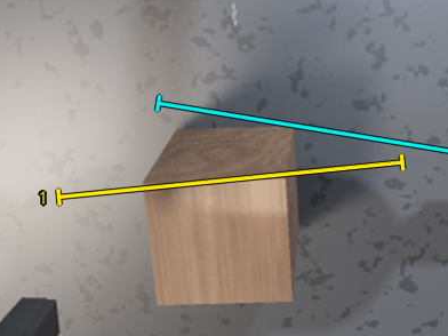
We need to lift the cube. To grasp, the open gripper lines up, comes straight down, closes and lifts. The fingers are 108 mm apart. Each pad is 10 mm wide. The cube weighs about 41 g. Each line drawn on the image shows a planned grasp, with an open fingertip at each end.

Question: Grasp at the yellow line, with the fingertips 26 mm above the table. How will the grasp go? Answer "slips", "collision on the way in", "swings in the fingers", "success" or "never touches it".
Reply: success
